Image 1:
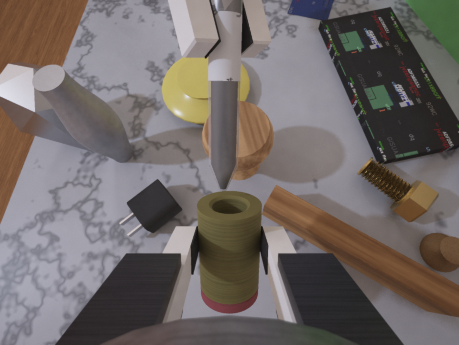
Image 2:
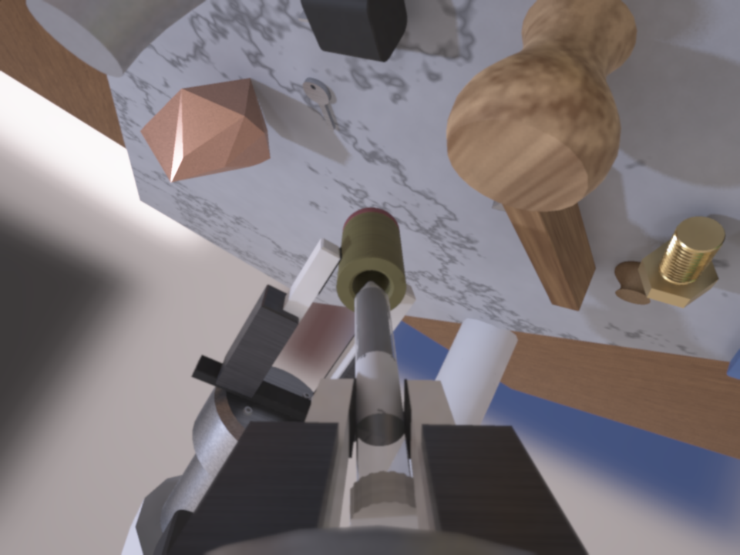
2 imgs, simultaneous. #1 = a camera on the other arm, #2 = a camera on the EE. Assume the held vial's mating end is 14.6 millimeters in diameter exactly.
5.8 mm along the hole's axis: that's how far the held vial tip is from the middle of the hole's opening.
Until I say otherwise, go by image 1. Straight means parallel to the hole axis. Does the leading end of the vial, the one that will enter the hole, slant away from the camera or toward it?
toward
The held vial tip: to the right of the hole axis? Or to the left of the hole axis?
left
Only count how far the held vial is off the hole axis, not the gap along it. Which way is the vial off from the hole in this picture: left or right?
left
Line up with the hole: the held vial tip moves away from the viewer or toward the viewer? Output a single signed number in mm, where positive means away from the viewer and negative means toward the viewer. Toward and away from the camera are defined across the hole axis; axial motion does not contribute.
-4.7
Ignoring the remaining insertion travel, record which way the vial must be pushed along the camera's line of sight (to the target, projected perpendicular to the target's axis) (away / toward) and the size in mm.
Toward, 4.7 mm
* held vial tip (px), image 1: (223, 189)
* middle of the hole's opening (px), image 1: (229, 203)
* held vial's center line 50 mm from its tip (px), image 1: (224, 88)
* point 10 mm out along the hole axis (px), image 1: (229, 185)
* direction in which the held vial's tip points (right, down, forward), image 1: [-0.02, 0.95, 0.30]
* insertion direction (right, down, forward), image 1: [0.00, 0.94, 0.34]
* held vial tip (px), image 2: (370, 284)
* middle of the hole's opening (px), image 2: (371, 287)
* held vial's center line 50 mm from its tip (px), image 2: (375, 360)
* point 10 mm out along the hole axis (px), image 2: (371, 300)
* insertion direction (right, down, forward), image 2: [0.00, -0.54, 0.84]
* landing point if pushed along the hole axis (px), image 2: (370, 277)
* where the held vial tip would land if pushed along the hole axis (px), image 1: (223, 199)
